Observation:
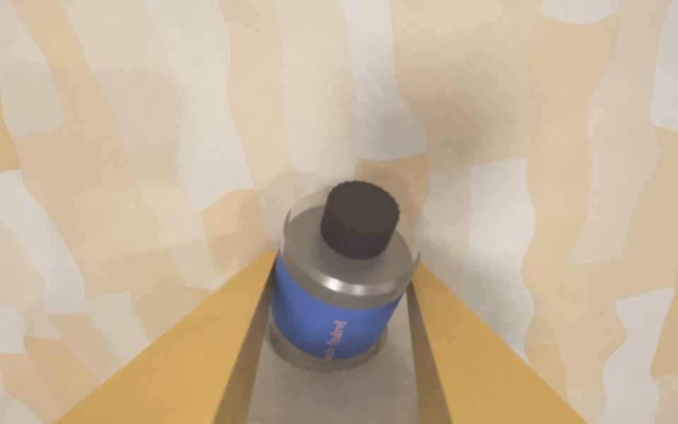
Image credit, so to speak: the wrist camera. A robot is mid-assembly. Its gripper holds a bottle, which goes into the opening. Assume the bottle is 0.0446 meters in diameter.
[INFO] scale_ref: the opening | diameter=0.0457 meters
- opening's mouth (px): [325, 325]
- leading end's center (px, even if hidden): [326, 314]
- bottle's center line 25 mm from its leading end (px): [339, 276]
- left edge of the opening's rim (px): [269, 324]
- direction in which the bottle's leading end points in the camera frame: [-0.20, 0.68, 0.71]
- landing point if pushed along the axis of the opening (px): [325, 329]
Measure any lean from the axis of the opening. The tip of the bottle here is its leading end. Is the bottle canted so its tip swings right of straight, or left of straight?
Left
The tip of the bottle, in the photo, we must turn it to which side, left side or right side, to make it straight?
right
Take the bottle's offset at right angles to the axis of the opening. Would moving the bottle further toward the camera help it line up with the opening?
No
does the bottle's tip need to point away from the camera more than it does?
no
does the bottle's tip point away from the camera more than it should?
yes
